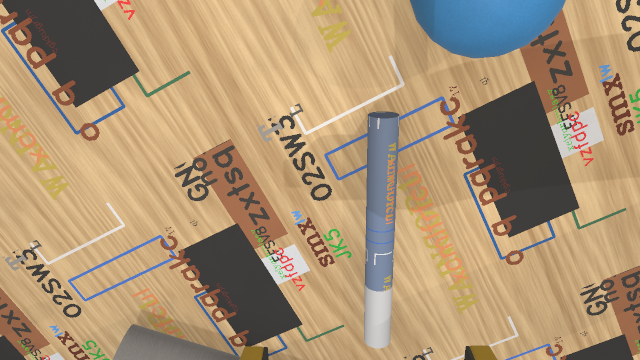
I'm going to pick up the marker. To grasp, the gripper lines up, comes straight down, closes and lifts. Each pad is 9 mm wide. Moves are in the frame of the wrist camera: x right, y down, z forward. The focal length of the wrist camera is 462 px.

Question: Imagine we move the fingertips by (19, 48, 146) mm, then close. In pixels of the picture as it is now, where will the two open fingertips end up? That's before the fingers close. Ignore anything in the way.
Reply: (325, 345) and (422, 344)

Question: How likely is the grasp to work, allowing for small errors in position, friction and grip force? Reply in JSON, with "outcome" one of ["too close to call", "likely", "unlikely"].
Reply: {"outcome": "unlikely"}

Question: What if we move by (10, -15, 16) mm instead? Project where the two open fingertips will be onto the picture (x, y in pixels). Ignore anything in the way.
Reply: (303, 298) and (479, 297)

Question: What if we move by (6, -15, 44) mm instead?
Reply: (296, 279) and (446, 277)

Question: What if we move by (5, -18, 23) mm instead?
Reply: (290, 284) and (458, 282)

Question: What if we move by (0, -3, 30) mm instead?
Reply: (277, 319) and (439, 318)

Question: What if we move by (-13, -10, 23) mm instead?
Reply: (239, 307) and (407, 306)

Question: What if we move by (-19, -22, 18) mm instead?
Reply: (221, 276) and (394, 275)

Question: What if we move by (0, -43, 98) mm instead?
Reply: (289, 205) and (405, 203)
